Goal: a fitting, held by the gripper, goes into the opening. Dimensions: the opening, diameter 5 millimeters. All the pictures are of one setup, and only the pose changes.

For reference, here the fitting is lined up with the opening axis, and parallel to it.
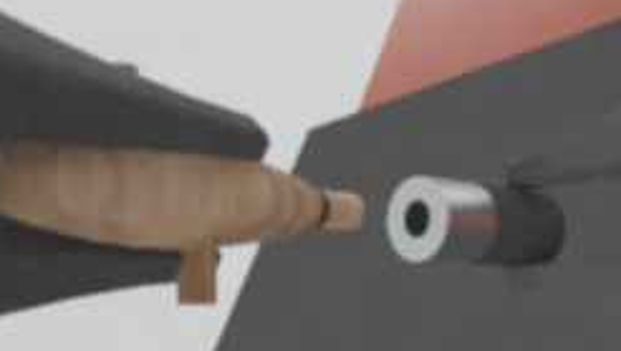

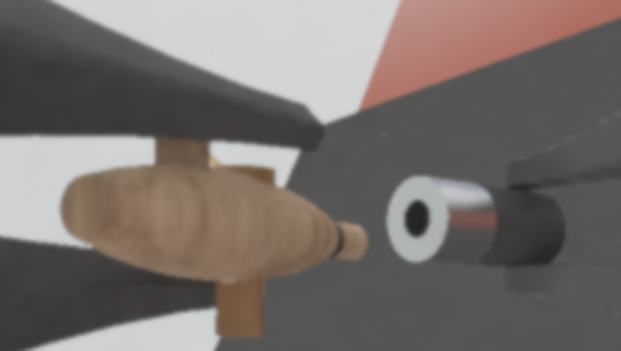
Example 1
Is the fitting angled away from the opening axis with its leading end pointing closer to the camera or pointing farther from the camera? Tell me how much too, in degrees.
16° farther
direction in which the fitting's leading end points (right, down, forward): [0.43, 0.00, 0.91]

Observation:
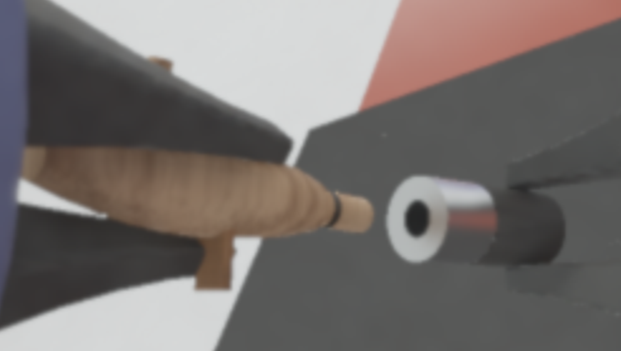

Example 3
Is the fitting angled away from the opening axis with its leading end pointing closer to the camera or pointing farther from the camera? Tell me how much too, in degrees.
1° farther
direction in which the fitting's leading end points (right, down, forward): [0.64, 0.07, 0.76]
